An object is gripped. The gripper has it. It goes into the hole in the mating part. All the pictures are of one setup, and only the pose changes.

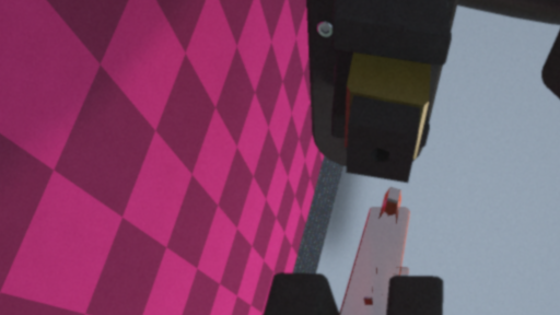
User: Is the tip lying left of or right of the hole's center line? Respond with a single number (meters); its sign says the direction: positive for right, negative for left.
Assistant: 0.0038

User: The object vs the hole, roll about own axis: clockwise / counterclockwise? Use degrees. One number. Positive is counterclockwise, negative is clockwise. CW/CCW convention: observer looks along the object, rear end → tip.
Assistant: 13

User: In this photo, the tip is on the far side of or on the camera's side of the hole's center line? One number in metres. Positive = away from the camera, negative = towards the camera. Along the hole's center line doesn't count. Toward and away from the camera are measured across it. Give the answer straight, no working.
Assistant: 0.0069

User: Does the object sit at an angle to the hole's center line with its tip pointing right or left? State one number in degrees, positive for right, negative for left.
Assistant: 4

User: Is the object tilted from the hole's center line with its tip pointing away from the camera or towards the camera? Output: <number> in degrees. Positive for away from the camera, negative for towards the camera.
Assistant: 18
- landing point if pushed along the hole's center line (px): (395, 180)

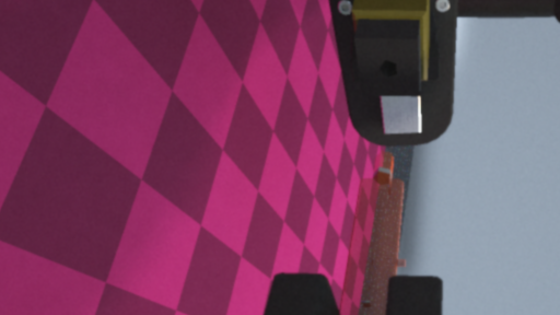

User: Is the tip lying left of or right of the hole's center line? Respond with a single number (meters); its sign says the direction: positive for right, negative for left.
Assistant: 0.0018

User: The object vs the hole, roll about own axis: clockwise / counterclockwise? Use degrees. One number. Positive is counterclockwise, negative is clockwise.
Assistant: 0

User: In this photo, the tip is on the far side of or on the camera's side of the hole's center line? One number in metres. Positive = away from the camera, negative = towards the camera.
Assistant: 0.0034

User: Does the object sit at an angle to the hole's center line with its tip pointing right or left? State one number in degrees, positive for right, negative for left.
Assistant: 0

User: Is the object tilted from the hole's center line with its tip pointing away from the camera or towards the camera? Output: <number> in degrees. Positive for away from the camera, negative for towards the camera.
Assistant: -1
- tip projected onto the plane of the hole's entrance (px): (394, 84)

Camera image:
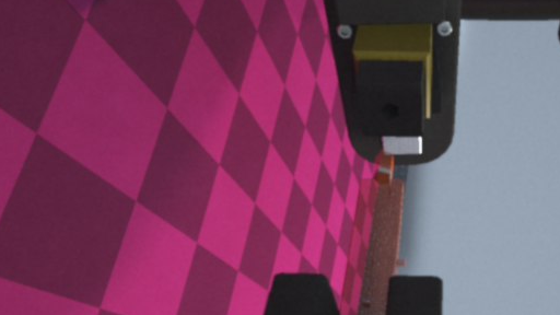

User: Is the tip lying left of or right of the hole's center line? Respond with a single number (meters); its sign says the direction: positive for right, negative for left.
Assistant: 0.0000

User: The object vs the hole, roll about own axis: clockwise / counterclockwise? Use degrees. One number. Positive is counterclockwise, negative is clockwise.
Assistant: 0

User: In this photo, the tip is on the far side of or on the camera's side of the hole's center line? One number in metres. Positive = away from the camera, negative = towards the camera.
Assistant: 0.0000

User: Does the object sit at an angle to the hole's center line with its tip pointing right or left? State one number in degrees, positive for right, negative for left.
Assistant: 0

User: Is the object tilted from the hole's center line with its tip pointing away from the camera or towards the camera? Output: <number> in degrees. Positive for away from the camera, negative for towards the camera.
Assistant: 0
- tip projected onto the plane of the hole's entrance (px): (390, 111)

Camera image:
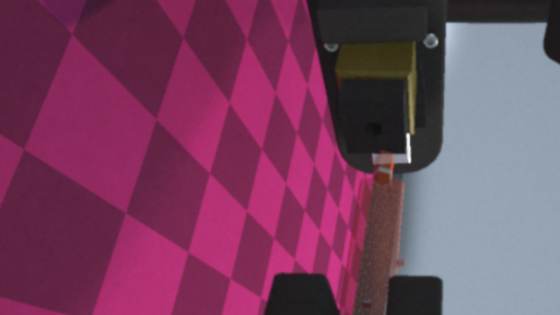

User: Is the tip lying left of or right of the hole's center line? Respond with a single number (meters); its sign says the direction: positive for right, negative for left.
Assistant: 0.0031

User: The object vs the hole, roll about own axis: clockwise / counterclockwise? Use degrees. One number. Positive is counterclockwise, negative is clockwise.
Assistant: 0

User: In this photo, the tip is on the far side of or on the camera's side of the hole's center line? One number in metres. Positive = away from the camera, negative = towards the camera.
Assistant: -0.0037

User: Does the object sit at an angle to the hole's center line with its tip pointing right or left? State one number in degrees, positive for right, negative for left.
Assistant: 1
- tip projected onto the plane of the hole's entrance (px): (389, 118)

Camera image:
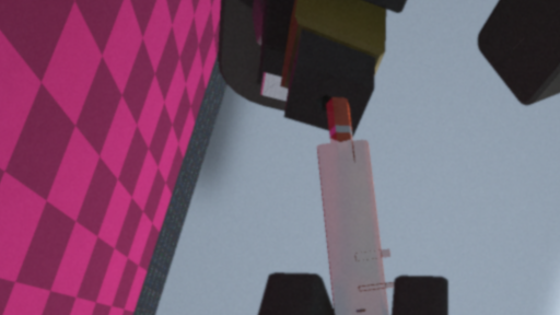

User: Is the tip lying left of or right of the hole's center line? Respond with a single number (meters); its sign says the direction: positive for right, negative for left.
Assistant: 0.0018

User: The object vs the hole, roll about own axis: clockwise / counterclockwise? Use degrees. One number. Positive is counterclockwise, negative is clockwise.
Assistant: 26

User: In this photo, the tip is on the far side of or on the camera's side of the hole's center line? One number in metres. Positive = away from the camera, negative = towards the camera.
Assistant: -0.0084

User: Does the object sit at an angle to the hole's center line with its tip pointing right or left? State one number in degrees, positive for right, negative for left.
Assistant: -10

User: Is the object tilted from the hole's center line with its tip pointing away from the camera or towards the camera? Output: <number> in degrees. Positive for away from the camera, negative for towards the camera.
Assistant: -16
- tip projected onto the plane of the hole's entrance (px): (340, 69)

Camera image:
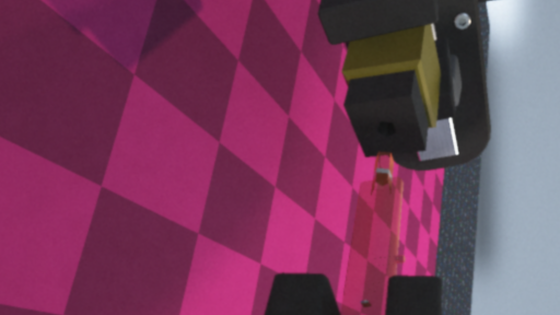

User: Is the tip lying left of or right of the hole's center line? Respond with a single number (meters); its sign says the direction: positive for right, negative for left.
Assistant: 0.0006

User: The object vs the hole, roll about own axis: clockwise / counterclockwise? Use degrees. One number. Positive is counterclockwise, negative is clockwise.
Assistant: 1

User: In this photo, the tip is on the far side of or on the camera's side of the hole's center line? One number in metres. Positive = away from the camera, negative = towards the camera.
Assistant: 0.0016

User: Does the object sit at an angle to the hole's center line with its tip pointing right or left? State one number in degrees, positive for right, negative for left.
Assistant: -2

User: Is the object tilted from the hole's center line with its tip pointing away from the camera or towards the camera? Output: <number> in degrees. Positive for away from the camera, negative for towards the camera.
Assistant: 3
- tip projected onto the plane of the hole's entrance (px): (388, 135)

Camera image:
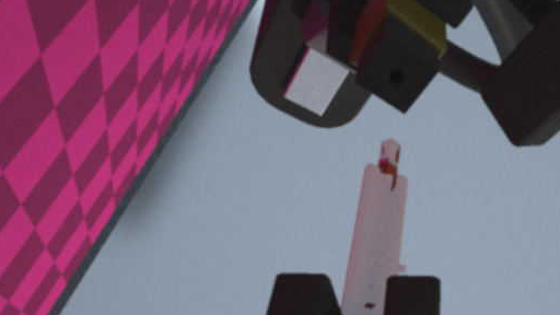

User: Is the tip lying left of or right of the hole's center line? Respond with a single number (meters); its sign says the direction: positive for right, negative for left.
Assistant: -0.0001

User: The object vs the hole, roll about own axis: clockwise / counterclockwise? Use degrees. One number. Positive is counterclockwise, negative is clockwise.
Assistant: 9

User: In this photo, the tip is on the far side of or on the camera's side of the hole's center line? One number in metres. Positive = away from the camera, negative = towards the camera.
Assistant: 0.0000

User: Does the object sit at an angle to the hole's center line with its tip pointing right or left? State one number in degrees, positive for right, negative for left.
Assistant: 3

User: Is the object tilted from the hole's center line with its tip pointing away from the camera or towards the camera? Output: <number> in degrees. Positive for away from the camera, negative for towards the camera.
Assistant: -7
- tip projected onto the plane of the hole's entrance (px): (396, 76)

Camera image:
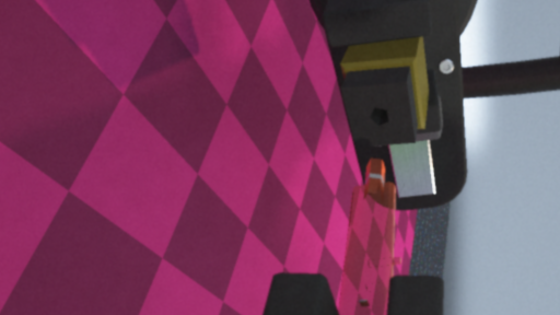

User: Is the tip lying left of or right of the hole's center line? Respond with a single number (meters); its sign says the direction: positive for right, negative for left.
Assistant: 0.0017

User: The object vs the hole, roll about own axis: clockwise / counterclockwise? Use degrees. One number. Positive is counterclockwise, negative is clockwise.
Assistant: 1

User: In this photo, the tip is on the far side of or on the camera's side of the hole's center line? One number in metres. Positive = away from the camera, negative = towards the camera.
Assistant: 0.0042

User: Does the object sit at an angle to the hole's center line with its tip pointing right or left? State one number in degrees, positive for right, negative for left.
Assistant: -6

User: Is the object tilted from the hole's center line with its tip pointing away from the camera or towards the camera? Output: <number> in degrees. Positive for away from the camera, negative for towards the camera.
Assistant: -5
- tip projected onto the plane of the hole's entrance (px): (383, 135)
